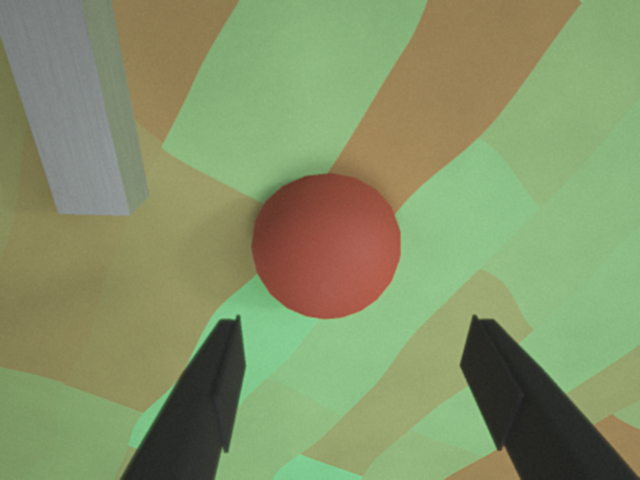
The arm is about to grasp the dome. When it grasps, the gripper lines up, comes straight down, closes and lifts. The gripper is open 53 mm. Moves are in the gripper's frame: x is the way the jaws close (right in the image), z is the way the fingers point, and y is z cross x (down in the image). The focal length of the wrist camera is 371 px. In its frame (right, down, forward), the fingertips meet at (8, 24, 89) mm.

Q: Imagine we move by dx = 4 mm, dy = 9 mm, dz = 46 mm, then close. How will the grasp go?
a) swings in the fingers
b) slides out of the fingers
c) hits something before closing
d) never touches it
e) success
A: c

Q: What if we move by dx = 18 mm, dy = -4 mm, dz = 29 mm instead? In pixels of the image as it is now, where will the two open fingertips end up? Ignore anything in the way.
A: (318, 261) and (492, 261)
